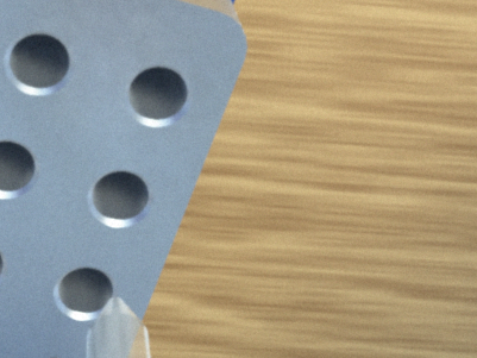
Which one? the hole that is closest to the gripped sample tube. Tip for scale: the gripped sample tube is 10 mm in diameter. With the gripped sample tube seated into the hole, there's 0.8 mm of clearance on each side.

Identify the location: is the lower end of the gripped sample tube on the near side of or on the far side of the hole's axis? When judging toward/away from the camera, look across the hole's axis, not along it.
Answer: near side
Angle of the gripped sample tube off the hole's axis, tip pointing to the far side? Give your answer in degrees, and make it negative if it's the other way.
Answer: 0.0
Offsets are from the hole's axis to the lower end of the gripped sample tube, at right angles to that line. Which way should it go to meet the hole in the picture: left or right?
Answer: Right
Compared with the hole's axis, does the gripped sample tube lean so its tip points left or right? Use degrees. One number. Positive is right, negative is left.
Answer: -0.1
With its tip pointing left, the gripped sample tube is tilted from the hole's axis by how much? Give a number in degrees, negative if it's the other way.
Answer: +0.1
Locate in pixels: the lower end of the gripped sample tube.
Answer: (115, 303)
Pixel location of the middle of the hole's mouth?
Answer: (120, 198)
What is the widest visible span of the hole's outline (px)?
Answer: 57 px
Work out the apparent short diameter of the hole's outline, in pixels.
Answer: 49 px
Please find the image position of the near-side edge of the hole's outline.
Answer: (119, 173)
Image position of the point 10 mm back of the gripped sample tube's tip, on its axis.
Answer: (117, 342)
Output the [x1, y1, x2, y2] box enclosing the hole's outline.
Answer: [92, 173, 148, 222]
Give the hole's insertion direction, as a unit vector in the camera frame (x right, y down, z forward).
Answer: [-0.04, -0.35, 0.93]
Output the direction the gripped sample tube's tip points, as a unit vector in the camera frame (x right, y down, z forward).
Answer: [-0.05, -0.35, 0.93]
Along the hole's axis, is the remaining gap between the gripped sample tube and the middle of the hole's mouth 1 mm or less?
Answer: no
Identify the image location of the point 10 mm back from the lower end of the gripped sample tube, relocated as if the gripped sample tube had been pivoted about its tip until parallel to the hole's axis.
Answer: (117, 342)
